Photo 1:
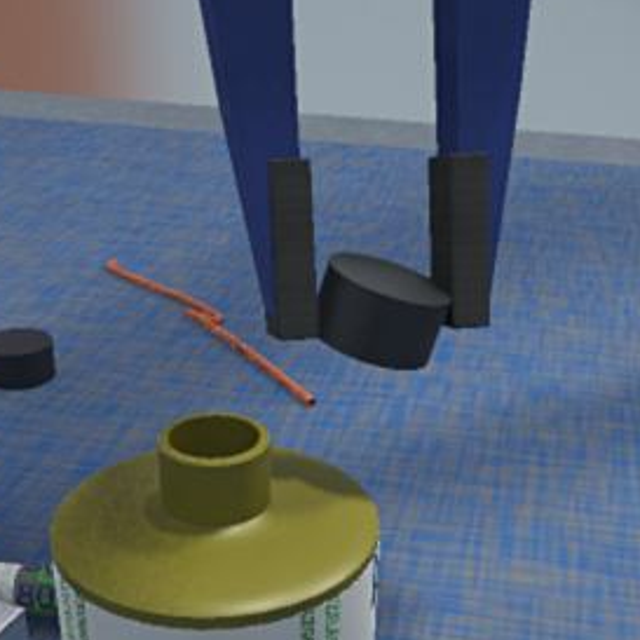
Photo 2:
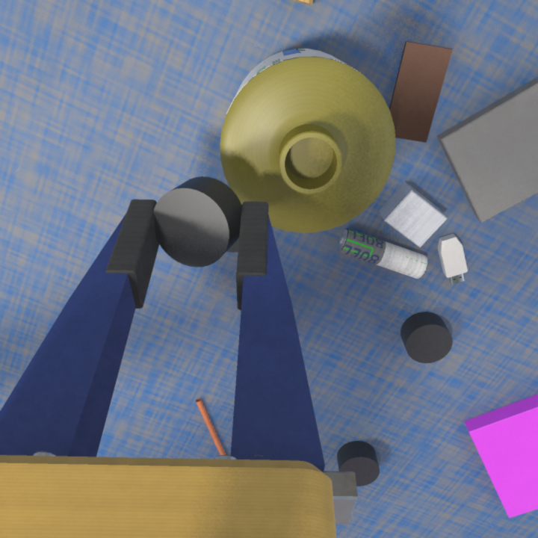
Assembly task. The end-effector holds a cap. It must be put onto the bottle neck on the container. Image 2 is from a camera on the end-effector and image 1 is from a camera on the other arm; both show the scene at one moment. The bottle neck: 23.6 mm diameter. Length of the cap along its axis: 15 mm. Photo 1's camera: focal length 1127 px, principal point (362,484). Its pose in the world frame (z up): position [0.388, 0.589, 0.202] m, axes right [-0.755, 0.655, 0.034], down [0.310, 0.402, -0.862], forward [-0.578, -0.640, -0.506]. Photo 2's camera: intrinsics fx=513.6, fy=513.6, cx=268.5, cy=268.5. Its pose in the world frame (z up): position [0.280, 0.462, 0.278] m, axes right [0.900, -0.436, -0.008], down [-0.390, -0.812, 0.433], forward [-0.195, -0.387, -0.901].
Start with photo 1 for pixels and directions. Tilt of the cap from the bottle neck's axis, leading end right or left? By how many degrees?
Left, 16°
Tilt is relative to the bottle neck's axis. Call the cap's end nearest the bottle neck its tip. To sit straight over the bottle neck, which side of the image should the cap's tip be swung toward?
Right
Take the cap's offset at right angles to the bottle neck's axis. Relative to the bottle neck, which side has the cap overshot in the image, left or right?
Right
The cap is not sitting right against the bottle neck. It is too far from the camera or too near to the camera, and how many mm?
Too far from the camera, by 23.2 mm.
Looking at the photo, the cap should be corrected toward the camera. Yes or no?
Yes
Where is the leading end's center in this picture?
(368,342)
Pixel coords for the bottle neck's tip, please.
(214,436)
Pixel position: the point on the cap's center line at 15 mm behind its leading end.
(390,280)
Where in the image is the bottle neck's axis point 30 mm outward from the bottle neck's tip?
(208,301)
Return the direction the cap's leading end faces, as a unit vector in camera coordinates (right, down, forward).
[-0.31, 0.85, 0.42]
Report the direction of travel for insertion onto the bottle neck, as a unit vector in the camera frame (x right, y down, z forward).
[-0.03, 0.86, 0.51]
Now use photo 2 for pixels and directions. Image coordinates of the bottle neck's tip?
(310,163)
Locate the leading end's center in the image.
(208,214)
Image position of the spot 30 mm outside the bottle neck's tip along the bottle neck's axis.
(317,187)
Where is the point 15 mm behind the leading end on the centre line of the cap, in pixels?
(190,228)
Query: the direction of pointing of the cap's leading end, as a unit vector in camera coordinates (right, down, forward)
[0.29, -0.41, 0.87]
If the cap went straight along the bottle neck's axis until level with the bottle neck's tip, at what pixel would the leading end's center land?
(211,204)
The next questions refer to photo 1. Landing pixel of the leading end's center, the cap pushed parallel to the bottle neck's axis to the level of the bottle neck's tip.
(366,389)
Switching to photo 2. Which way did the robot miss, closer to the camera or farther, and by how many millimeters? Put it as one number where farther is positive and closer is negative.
+18.8 mm
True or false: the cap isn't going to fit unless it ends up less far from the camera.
True
